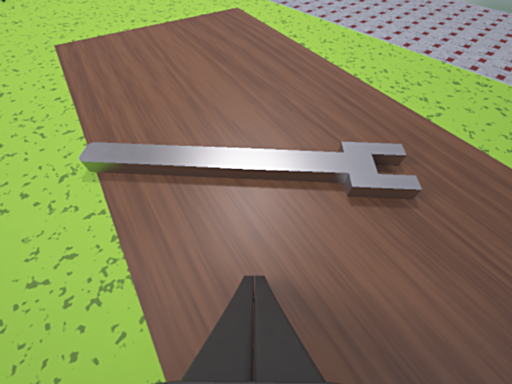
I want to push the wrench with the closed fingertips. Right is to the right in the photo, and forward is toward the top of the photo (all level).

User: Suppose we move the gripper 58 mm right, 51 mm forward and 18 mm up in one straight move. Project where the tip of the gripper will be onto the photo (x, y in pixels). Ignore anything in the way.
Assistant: [358, 175]

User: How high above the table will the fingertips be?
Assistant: 24 mm

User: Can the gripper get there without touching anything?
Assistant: Yes
